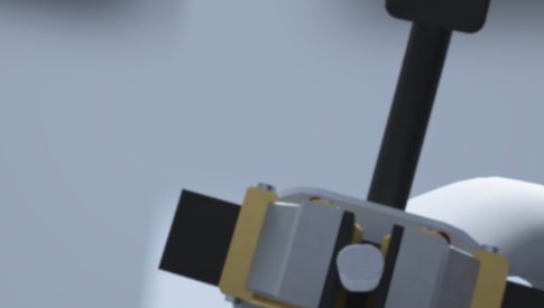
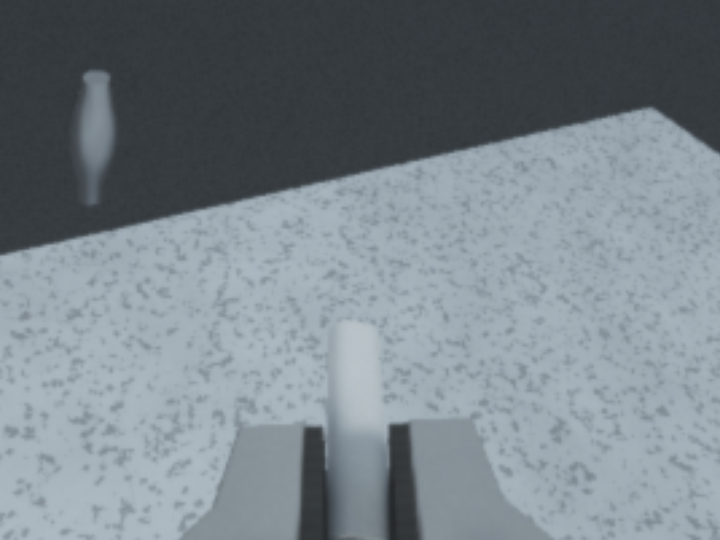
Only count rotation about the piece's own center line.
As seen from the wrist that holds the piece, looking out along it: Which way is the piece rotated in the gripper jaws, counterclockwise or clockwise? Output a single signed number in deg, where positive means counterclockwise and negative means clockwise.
-18.6

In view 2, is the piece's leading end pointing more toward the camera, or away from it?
Away
